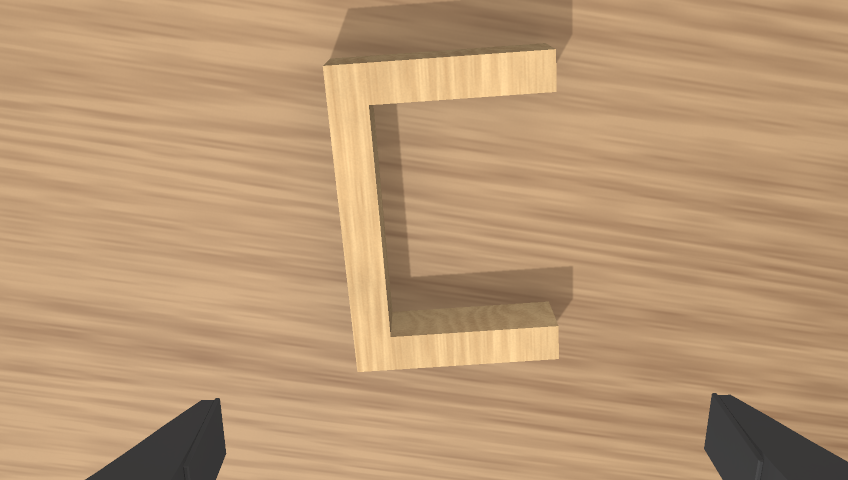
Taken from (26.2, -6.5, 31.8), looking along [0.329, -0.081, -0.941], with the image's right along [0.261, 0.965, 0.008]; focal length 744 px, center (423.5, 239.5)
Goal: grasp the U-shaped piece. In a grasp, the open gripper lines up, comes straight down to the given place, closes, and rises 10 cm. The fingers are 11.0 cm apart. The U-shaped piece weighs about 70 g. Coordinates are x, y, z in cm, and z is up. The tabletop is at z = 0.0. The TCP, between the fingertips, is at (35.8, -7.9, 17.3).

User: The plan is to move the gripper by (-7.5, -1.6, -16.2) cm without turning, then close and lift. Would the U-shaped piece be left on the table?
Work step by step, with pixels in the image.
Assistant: Open fingertips: (220, 46) and (495, 44)
Their height above the table: 1.1 cm
Way in: a finger hits the U-shaped piece at (498, 66).
Answer: Yes.

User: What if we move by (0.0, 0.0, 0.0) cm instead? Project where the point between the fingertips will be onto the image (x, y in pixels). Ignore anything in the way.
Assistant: (465, 423)

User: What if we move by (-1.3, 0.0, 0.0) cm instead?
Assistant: (450, 374)

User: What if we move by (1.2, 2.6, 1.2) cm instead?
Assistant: (599, 473)

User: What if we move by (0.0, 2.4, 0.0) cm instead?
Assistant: (567, 399)

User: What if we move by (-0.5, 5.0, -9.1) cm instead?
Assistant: (591, 221)
